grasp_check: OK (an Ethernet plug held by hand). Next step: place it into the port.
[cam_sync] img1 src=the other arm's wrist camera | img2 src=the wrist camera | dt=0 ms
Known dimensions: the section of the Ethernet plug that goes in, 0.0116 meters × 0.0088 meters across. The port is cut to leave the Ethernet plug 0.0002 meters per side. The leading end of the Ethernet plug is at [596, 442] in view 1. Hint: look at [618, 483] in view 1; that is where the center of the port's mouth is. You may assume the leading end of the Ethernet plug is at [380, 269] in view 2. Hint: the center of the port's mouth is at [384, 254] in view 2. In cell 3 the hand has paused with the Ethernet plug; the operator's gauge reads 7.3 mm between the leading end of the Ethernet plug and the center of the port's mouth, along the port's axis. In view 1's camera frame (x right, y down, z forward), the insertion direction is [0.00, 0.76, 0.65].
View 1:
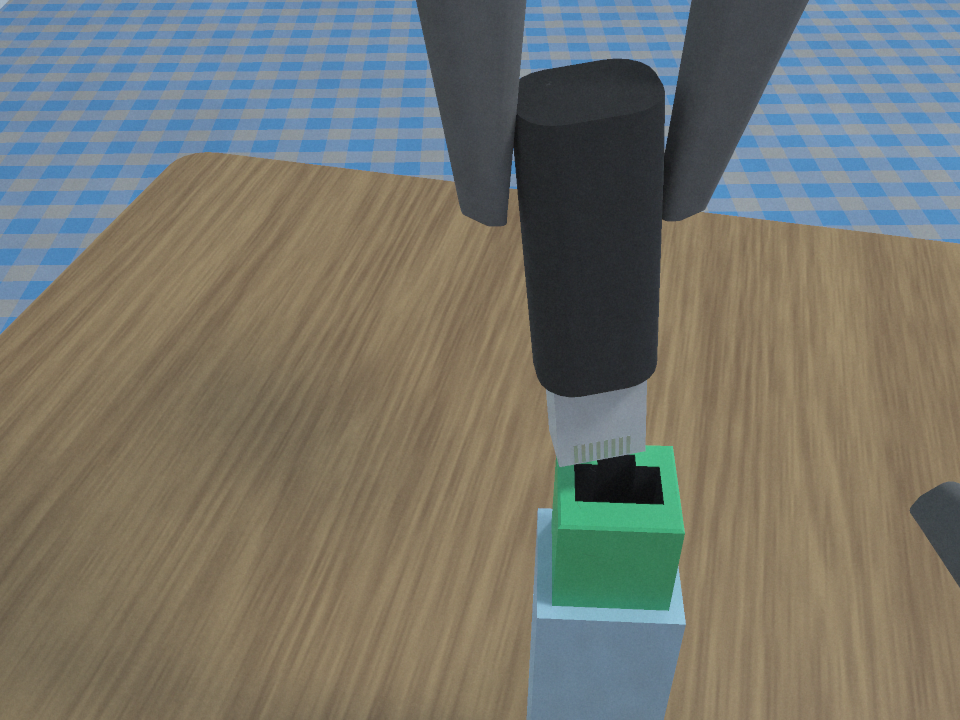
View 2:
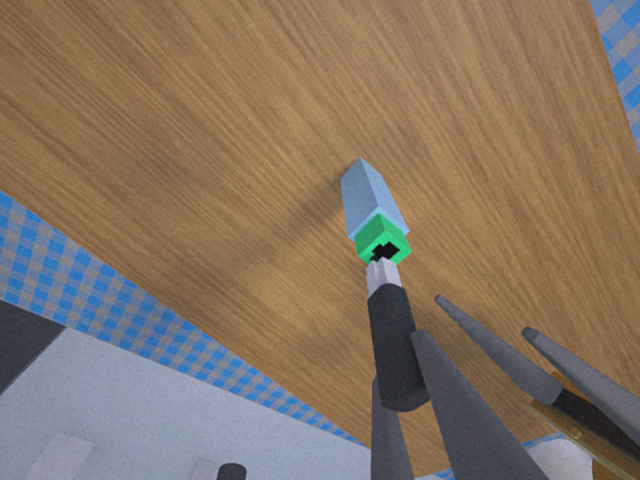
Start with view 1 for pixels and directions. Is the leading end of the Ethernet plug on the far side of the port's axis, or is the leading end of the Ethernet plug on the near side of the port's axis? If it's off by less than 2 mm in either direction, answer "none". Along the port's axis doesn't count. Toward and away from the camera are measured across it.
none
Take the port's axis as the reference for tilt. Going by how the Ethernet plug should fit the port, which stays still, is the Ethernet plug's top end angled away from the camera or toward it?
The top end is angled 5 degrees toward the camera.
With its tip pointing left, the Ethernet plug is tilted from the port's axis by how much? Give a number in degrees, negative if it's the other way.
-5
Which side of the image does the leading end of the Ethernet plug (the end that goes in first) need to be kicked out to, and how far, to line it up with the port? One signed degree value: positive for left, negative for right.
5°
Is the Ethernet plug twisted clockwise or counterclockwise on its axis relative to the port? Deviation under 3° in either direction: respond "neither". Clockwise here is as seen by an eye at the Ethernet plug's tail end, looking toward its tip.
Counterclockwise
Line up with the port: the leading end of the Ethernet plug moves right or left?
Right
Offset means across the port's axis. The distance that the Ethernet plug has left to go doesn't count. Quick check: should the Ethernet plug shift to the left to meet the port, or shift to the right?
It should shift to the right.
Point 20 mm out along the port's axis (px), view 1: [632, 375]
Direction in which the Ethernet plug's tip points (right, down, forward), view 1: [0.10, 0.71, 0.69]
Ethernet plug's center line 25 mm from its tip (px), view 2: [390, 318]
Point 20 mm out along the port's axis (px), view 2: [393, 284]
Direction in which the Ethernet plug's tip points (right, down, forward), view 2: [0.02, -0.59, 0.80]
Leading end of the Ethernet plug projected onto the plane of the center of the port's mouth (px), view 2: [377, 258]
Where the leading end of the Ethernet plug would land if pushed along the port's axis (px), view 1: [592, 479]
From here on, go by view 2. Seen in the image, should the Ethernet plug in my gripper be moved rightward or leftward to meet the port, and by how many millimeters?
Rightward, 3 mm
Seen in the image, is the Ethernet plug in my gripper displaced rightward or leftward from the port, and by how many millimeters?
Leftward, 3 mm
